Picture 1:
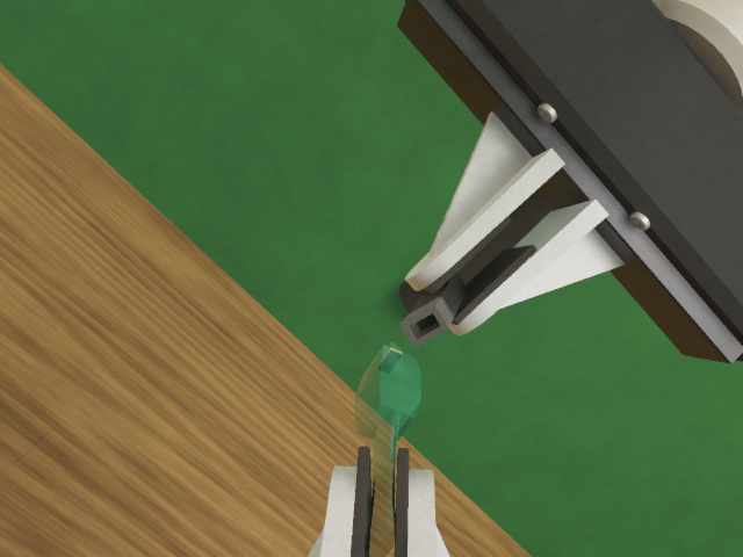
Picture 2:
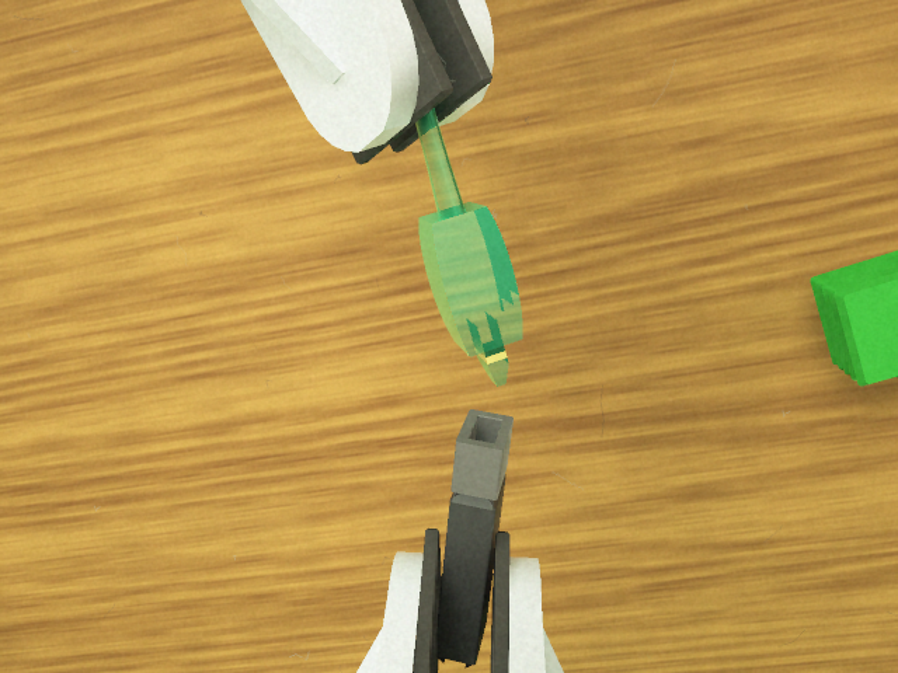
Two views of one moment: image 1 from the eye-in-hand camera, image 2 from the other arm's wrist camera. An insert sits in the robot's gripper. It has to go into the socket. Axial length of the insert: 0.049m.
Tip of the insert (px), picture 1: [390, 347]
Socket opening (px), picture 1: [424, 326]
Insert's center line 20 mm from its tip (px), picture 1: [387, 413]
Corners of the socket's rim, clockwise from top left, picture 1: [408, 327], [432, 313], [440, 326], [415, 339]
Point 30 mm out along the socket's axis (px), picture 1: [391, 378]
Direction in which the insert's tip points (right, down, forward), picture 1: [0.05, -0.51, 0.86]
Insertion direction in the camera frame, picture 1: [0.25, -0.22, 0.94]
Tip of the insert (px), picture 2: [498, 382]
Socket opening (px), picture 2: [485, 428]
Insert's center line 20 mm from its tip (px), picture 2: [458, 238]
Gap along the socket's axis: 2.8 mm
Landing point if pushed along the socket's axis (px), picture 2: [496, 401]
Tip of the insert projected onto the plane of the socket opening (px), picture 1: [393, 343]
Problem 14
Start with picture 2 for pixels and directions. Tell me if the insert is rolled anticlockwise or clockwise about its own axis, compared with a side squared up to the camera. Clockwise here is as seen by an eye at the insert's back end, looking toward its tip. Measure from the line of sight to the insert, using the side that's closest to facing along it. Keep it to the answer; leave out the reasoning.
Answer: Anticlockwise
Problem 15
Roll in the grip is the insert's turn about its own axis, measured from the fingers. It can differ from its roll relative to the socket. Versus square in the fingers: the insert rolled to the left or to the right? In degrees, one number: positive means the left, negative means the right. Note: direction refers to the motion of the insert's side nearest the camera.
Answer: 27
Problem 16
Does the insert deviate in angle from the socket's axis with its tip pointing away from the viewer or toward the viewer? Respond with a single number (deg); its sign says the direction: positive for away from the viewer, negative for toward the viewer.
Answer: -3
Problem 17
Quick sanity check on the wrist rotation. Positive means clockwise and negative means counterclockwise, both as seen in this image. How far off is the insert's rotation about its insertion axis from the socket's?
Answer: -26°
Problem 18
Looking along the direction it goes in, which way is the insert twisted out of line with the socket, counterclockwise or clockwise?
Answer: It's twisted 26° counterclockwise out of line.
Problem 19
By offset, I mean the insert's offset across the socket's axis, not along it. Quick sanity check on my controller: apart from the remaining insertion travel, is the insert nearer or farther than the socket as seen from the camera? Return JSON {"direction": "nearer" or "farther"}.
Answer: {"direction": "farther"}
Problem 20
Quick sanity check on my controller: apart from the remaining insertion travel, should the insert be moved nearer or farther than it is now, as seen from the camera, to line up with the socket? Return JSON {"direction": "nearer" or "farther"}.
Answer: {"direction": "nearer"}
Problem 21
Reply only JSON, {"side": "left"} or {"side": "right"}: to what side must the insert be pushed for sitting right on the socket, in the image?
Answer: {"side": "left"}
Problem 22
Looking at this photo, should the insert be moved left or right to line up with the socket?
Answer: It should be moved left.
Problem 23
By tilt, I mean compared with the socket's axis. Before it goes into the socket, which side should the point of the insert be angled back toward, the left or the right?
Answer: It should be angled back toward the left.
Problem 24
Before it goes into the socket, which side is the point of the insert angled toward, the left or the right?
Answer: It's angled toward the right.
